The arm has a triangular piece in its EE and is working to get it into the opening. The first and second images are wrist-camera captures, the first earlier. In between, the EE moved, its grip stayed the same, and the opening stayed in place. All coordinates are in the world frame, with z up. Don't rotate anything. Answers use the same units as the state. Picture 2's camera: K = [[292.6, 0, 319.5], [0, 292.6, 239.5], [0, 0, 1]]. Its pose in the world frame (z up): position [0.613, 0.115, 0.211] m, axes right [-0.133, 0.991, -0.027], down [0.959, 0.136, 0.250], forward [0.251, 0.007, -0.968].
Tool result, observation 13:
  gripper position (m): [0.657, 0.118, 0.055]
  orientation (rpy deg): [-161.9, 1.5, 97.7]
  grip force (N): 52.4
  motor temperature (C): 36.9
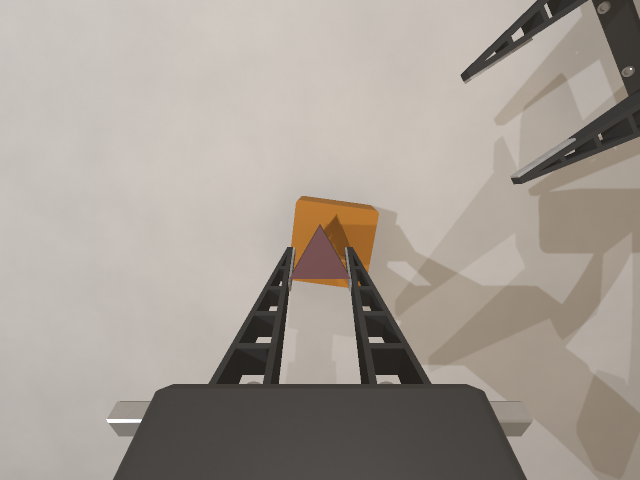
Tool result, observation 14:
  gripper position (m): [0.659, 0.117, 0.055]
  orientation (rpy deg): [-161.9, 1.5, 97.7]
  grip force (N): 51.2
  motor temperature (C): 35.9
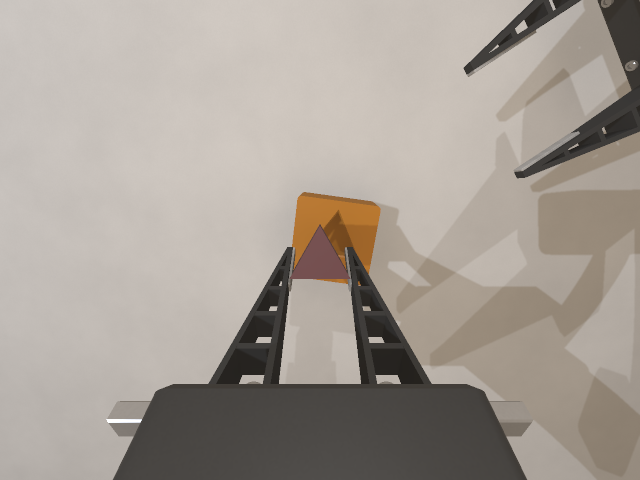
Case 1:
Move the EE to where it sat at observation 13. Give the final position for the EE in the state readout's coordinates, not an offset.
[0.657, 0.118, 0.055]

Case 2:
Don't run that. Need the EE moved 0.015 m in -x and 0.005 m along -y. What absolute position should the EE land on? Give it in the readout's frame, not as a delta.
[0.644, 0.112, 0.055]

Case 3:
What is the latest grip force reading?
51.2 N
